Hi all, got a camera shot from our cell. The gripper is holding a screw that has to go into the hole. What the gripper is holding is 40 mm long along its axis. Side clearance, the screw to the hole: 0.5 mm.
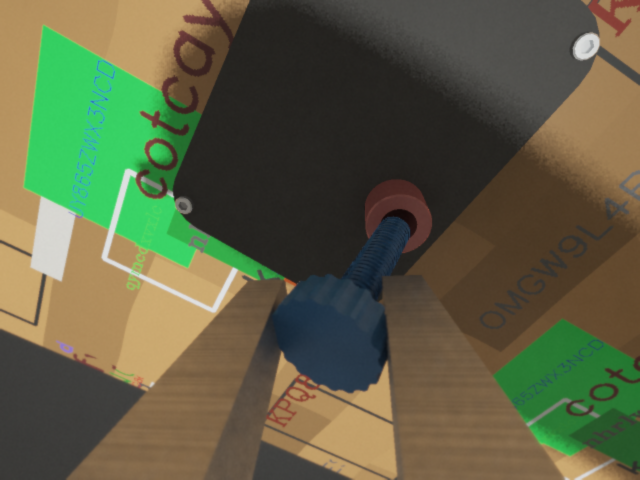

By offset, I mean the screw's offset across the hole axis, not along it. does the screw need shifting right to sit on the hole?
yes
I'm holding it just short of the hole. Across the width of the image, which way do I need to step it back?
To the right.
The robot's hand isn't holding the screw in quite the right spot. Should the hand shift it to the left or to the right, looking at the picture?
It should shift it to the right.
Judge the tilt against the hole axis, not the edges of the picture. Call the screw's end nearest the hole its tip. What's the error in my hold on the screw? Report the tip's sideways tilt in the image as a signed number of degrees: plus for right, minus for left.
21°
